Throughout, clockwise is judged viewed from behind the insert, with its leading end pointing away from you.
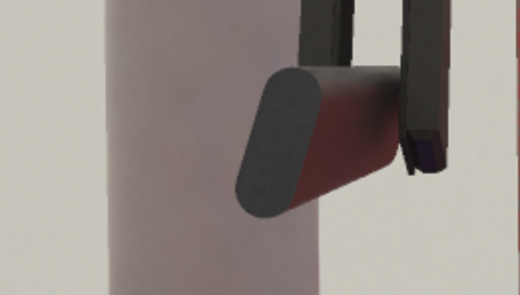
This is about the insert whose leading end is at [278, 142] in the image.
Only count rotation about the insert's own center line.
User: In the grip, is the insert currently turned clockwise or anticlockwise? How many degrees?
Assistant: Anticlockwise, 17.0 degrees
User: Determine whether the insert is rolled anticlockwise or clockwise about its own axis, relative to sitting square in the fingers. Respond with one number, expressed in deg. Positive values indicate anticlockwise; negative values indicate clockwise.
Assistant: 17.0
